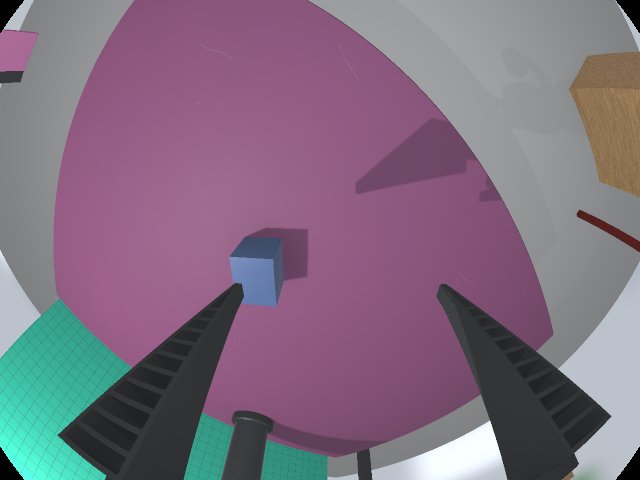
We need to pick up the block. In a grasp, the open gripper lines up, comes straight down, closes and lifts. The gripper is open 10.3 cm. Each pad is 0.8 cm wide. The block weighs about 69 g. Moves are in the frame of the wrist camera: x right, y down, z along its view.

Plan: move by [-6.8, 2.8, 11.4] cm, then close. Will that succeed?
No.
